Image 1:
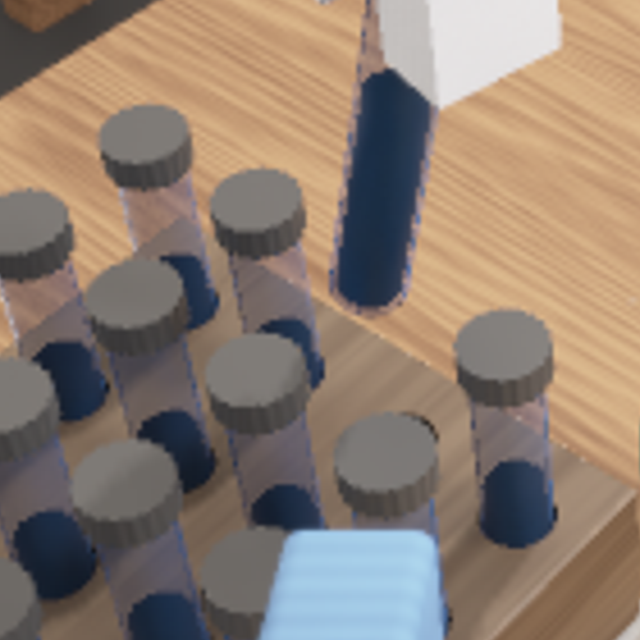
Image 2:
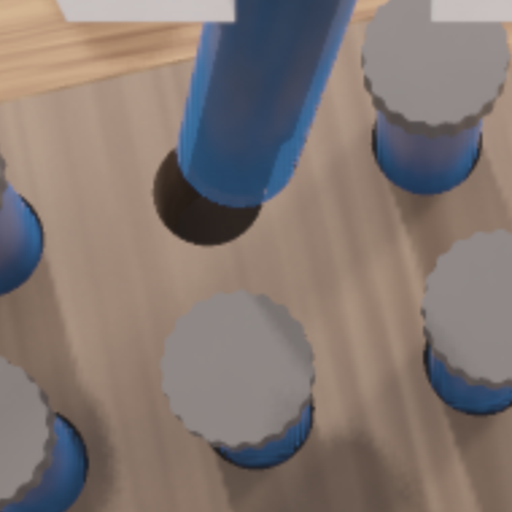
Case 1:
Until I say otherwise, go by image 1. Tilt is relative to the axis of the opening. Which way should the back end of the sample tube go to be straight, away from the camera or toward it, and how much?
Away from the camera, 3.9 degrees.
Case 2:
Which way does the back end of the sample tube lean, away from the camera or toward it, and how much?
Toward the camera, 3.9 degrees.
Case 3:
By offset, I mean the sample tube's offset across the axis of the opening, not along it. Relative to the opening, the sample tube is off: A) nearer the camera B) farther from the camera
A
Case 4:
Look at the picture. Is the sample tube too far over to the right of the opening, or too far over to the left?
left
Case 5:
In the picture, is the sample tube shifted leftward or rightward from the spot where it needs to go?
It's shifted leftward.
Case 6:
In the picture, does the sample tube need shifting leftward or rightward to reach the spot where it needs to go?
It needs shifting rightward.
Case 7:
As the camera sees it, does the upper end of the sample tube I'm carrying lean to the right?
Yes
